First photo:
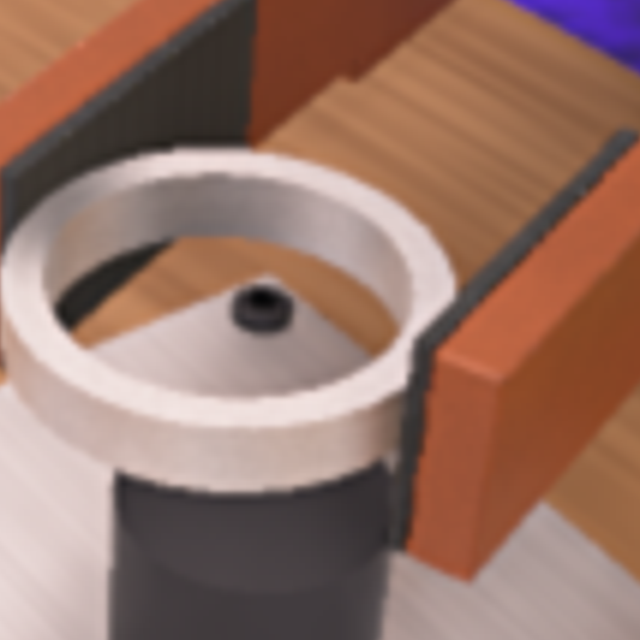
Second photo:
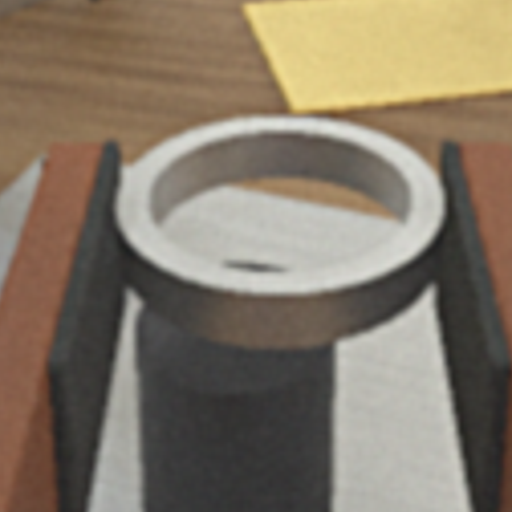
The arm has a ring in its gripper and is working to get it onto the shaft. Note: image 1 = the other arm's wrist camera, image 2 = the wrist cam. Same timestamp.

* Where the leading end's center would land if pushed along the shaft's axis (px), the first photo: (217, 454)

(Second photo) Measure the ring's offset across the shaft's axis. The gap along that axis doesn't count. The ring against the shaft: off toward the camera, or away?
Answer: toward the camera

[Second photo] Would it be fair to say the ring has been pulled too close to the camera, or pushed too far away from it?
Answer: pulled

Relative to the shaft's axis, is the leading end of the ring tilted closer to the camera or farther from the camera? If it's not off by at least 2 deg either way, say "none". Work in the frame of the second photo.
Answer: none
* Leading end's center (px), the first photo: (224, 344)
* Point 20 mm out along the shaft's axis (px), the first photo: (272, 297)
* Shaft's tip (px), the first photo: (256, 493)
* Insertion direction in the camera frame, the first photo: [0.00, 0.62, 0.78]
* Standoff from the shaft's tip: 11.6 mm
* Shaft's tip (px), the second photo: (235, 323)
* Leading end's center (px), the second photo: (280, 246)
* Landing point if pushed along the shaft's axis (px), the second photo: (280, 335)
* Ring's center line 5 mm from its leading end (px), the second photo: (280, 206)
